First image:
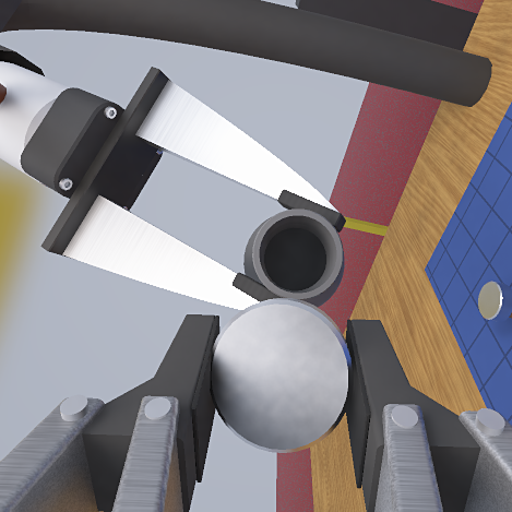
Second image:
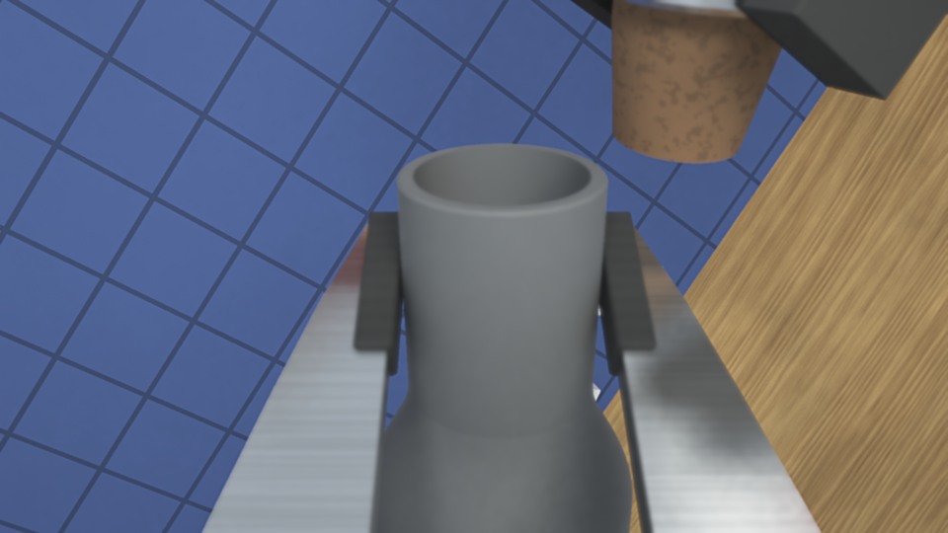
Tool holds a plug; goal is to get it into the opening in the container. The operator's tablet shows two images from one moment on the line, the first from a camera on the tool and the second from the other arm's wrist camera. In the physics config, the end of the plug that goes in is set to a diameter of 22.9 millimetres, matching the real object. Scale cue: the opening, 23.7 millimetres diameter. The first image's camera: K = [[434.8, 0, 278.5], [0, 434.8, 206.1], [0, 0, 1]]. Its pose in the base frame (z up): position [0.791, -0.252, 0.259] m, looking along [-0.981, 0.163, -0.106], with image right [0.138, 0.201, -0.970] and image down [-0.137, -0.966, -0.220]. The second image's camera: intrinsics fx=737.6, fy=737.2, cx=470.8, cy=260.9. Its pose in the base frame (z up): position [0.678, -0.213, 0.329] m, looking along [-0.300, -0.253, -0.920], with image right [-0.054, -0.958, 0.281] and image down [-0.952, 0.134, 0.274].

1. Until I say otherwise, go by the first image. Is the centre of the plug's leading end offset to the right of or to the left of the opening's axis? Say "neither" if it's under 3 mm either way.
neither

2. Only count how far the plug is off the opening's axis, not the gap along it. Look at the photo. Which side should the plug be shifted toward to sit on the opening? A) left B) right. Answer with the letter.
B

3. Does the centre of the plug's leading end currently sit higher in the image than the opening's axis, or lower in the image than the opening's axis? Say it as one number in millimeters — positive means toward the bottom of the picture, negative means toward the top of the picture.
28.4

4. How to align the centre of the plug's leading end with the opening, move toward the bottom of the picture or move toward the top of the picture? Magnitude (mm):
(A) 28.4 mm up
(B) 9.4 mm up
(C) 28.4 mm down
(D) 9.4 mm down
A

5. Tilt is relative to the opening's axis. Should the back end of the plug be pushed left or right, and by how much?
Right, 6.4°

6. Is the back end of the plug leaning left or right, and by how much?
Left, 6.4°
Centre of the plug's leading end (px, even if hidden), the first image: (292, 351)
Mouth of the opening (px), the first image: (297, 253)
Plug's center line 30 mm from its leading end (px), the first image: (280, 372)
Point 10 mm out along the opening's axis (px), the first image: (299, 251)
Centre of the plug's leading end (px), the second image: (675, 137)
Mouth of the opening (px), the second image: (501, 173)
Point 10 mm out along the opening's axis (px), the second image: (502, 98)
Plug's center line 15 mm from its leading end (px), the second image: (695, 34)
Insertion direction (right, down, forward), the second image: [0.01, 0.90, 0.44]
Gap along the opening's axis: 1.2 mm
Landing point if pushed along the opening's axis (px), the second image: (674, 145)
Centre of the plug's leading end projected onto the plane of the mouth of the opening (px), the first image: (292, 350)
